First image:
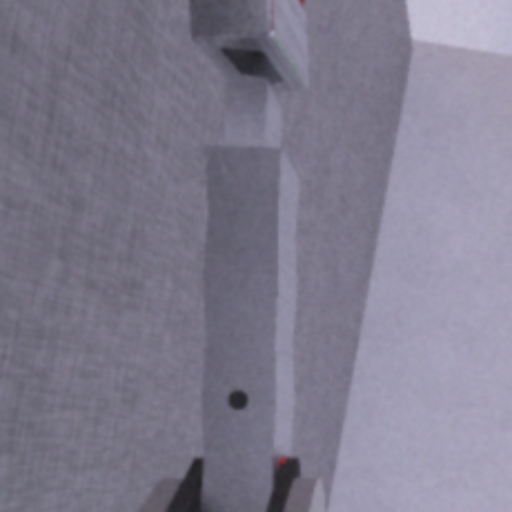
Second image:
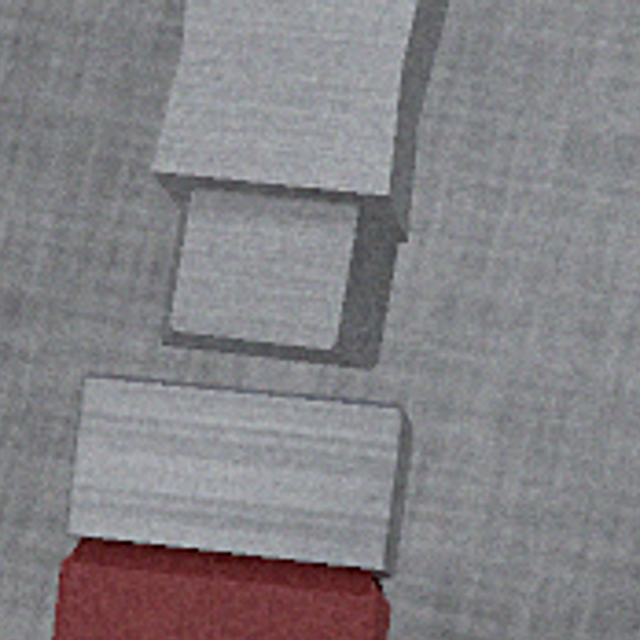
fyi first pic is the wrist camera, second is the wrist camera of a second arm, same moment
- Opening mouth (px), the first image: (255, 68)
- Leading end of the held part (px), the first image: (256, 92)
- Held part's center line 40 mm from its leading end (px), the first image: (250, 425)
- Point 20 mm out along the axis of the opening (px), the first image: (265, 237)
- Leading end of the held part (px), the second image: (258, 349)
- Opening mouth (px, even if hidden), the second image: (252, 398)
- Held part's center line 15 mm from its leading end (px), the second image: (302, 93)
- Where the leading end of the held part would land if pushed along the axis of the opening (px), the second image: (252, 398)
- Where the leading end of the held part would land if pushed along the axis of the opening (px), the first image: (255, 68)
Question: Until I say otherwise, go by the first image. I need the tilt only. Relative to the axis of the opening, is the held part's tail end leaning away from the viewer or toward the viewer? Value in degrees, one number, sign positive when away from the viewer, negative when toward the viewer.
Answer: -1
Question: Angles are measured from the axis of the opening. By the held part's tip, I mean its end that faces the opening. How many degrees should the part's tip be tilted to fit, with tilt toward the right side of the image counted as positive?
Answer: -4°
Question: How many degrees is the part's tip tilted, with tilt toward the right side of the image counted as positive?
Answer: 4°
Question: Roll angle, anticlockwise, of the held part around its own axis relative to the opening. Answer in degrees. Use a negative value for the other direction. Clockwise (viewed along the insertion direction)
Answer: -4
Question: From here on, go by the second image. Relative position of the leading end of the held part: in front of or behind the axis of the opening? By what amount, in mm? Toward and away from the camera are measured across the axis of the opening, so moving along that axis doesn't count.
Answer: 0 mm
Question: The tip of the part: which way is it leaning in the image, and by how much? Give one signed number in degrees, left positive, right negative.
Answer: 3°
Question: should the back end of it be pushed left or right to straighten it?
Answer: left
